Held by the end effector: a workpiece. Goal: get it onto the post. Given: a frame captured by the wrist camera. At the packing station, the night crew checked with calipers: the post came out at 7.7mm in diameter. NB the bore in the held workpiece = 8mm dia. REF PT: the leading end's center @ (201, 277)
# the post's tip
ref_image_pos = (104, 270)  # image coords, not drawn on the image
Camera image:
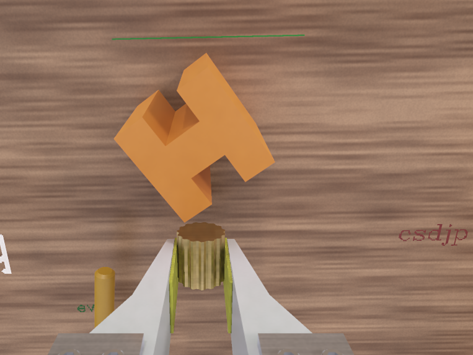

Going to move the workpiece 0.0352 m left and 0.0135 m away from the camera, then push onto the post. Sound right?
No. Swing the workpiece's rear end 5.3° right and 4.6° towards the camera, pivoting on its leading end. Then make that move, and guide it straight on.
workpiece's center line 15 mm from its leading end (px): (201, 238)
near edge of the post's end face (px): (103, 274)
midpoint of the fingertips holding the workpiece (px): (200, 259)
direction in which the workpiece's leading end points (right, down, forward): [0.00, 0.95, 0.31]
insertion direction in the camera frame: [-0.10, 0.92, 0.38]
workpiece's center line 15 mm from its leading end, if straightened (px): (205, 240)
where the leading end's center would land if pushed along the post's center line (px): (198, 296)
